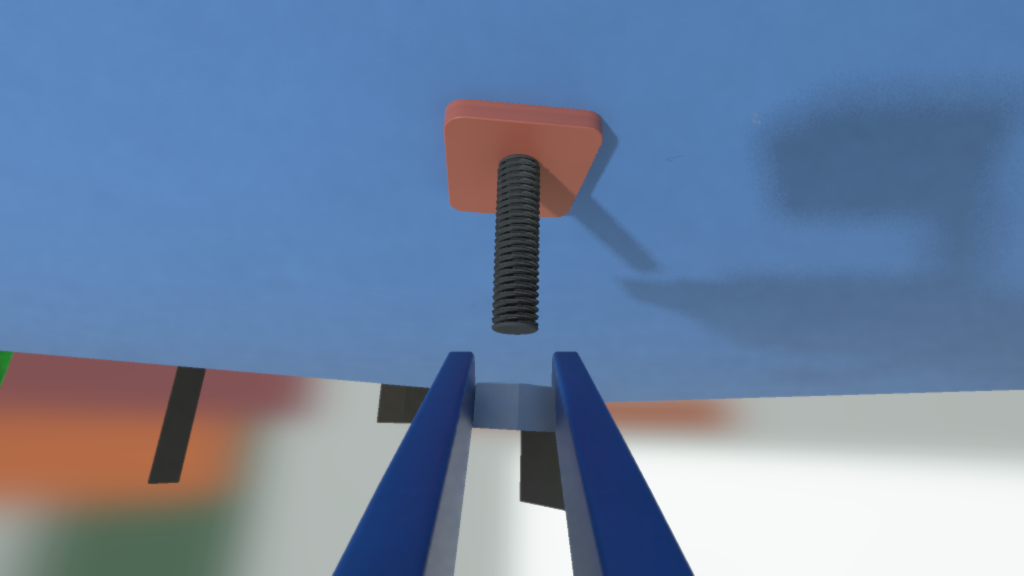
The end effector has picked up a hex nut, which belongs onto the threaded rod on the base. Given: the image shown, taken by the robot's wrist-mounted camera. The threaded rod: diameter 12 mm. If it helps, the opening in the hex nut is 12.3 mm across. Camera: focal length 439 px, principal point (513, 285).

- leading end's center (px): (514, 386)
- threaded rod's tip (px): (514, 330)
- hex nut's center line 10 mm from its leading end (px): (512, 428)
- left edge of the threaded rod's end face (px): (491, 329)
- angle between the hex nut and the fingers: 53.3°
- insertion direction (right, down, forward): [0.03, -0.95, 0.31]
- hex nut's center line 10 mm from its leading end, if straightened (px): (513, 428)
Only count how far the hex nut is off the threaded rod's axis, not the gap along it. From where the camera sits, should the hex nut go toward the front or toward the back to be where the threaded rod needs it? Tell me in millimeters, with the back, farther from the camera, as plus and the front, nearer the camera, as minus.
-6 mm
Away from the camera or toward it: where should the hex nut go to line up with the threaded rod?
Toward it
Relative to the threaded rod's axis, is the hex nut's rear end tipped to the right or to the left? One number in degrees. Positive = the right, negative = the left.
-1.5
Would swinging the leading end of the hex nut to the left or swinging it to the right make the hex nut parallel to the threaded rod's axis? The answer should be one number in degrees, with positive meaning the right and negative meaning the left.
-1.5
